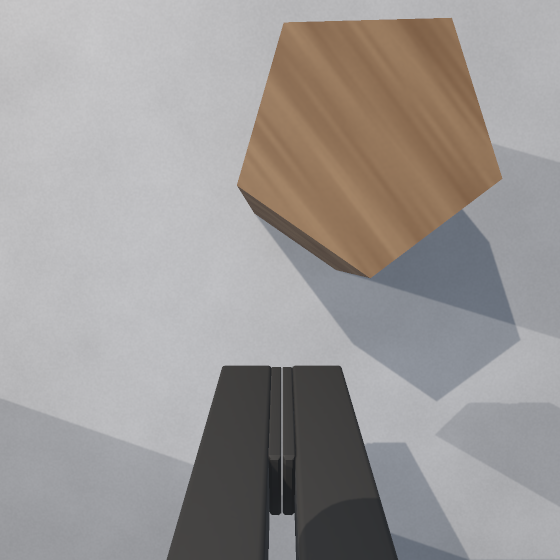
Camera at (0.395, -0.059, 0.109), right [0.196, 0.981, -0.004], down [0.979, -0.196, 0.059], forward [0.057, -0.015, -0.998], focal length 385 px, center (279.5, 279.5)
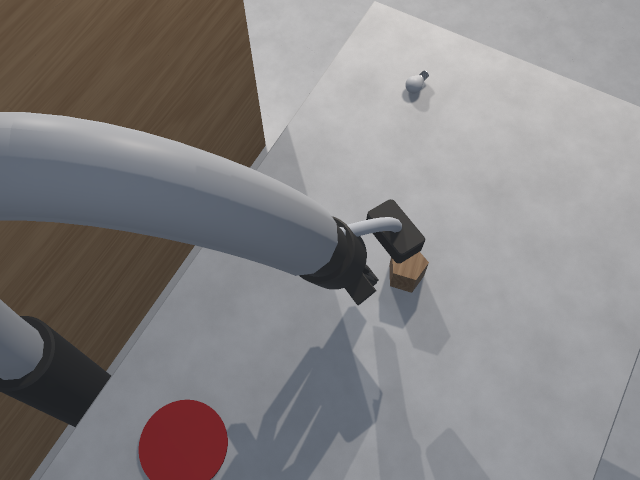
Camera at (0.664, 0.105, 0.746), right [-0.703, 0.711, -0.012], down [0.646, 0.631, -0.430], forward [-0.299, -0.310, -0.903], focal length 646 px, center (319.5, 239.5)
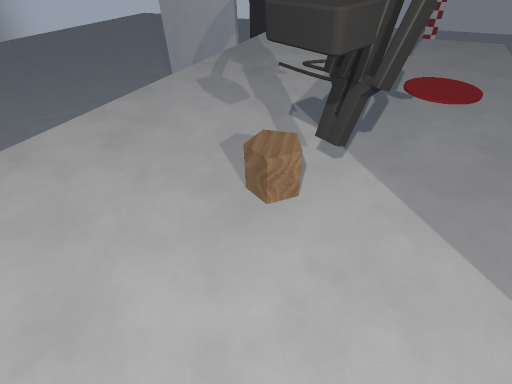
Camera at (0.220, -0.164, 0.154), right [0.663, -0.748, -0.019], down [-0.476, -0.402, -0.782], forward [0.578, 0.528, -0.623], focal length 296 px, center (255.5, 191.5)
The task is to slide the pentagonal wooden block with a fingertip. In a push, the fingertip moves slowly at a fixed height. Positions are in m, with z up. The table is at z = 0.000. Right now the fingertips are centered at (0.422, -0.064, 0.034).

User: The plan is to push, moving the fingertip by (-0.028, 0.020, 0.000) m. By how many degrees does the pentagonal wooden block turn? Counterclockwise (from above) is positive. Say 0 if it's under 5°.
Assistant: 18

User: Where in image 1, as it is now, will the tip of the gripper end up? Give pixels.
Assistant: (356, 235)

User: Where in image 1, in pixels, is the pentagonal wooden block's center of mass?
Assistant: (347, 167)

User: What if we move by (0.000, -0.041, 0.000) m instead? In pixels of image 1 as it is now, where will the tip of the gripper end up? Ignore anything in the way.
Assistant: (83, 431)

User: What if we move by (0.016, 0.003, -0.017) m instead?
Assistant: (306, 426)
